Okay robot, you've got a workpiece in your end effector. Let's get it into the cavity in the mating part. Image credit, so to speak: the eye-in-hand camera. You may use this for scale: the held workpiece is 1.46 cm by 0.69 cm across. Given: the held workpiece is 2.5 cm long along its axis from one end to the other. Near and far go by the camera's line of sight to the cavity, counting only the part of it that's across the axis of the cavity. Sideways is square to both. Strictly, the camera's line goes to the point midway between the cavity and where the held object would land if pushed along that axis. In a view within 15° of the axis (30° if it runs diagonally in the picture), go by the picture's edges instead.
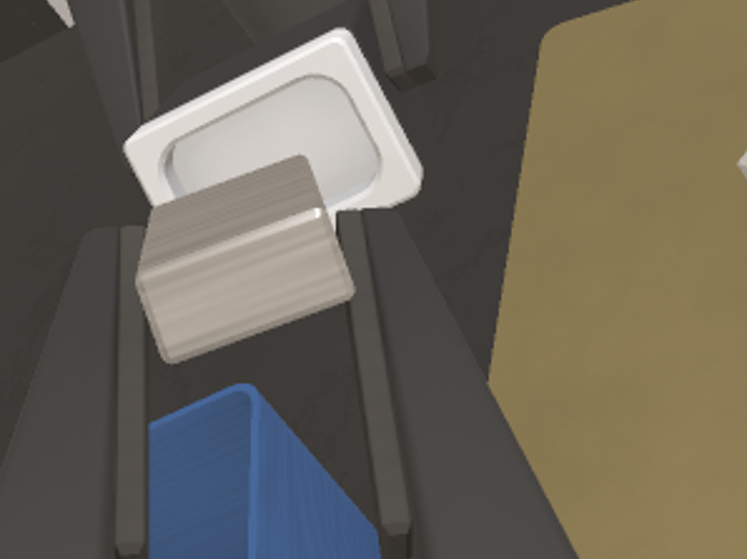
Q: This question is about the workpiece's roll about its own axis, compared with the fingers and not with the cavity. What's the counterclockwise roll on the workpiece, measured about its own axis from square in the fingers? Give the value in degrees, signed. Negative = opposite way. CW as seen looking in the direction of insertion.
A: +16
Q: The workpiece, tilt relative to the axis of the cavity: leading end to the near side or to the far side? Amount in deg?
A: 11 deg to the far side
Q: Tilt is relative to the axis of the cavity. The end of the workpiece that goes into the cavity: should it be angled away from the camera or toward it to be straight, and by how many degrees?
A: Toward the camera, 11°
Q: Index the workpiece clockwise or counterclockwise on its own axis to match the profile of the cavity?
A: counterclockwise
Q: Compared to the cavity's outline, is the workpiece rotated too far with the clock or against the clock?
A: with
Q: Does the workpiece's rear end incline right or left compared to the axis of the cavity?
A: right
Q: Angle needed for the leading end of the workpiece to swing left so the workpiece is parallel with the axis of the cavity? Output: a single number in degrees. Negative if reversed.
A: -7
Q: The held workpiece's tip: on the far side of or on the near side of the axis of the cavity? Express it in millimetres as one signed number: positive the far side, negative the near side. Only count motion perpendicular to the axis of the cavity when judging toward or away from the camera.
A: +2
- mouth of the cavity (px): (268,168)
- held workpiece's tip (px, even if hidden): (240,216)
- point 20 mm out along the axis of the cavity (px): (229,236)
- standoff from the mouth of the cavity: 10 mm
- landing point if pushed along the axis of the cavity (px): (259,183)
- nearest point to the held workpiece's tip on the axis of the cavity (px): (250,199)
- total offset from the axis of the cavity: 2 mm
